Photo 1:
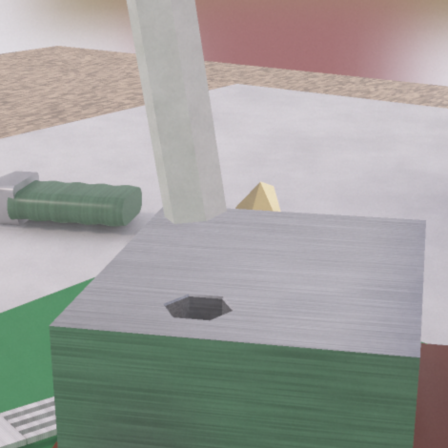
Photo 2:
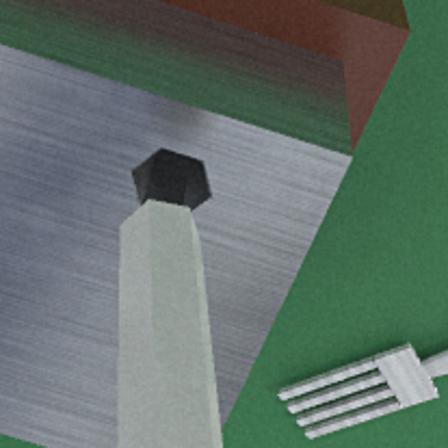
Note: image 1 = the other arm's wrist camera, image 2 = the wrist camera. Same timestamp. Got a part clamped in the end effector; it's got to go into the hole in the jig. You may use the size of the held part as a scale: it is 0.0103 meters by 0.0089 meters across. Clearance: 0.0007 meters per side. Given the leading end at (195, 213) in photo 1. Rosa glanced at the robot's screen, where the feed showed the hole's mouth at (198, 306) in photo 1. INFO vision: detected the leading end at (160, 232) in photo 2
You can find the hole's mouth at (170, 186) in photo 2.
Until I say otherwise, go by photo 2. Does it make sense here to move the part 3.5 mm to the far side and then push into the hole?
Not yet. Tilt the part's rear end 8 degrees left, pivoting on its leading end. Roll it 2 degrees clockwise, as seen from its rear end. Then make that move, and slide it straight in.
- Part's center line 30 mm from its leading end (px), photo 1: (164, 23)
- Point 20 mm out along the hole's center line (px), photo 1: (197, 193)
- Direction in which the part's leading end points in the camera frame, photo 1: [0.14, 0.92, 0.35]
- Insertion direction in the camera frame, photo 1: [0.00, 0.93, 0.36]
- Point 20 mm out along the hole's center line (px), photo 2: (153, 266)
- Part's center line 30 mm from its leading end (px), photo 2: (168, 401)
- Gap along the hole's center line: 17.6 mm
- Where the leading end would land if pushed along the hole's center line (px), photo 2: (175, 164)
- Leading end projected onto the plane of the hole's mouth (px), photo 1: (196, 314)
